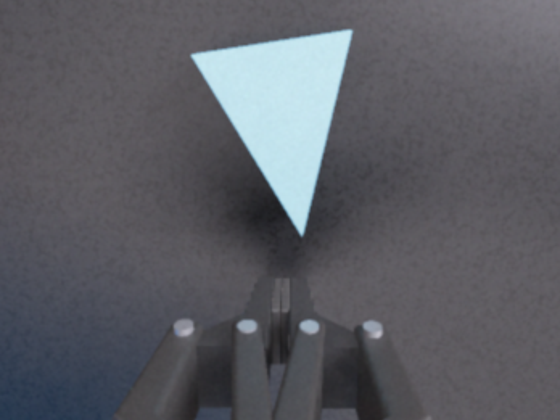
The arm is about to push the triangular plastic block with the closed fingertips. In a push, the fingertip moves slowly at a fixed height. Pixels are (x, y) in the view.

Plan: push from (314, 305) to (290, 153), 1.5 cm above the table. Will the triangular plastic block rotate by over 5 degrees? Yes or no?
No
